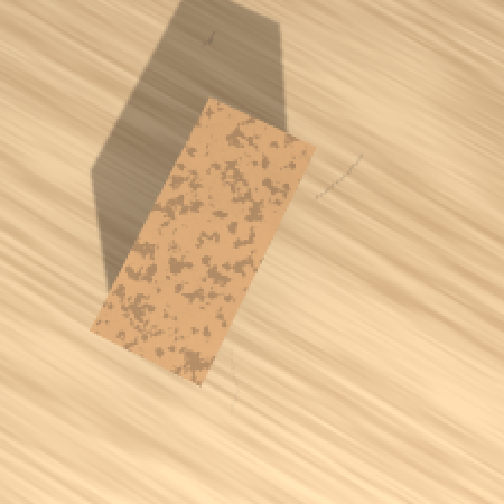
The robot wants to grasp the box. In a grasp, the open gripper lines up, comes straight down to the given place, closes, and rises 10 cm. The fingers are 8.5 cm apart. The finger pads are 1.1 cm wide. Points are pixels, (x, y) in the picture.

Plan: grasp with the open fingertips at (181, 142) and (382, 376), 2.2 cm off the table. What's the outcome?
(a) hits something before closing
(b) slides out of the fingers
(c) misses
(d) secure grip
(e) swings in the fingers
d
